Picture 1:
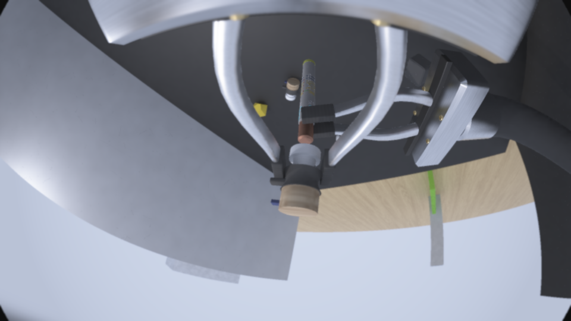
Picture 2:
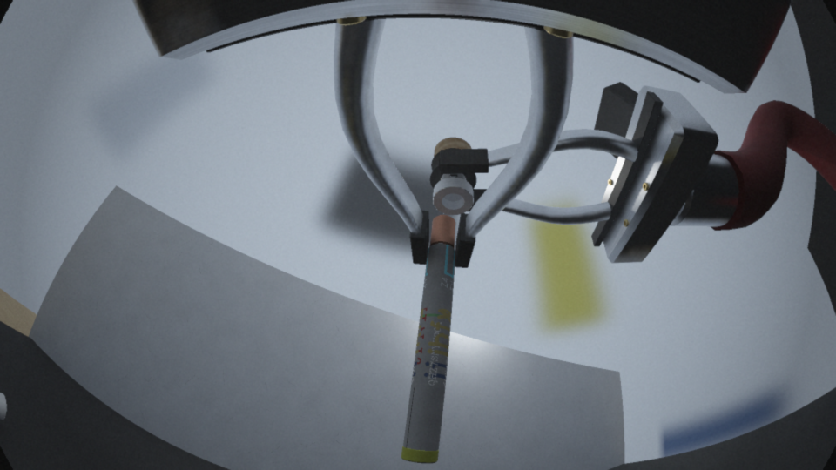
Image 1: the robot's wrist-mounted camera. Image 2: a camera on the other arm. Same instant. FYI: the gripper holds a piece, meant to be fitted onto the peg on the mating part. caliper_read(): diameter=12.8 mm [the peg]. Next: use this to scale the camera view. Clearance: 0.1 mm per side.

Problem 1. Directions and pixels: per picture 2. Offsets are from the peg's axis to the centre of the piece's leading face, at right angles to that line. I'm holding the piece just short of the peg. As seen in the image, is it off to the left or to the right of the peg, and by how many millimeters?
To the right, 4.3 mm
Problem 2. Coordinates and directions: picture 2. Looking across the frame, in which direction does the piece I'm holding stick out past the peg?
To the right.
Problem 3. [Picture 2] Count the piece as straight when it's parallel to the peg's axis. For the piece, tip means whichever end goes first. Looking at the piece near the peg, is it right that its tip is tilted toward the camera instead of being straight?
Yes
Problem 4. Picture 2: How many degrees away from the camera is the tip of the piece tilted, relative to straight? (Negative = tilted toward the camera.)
-3°
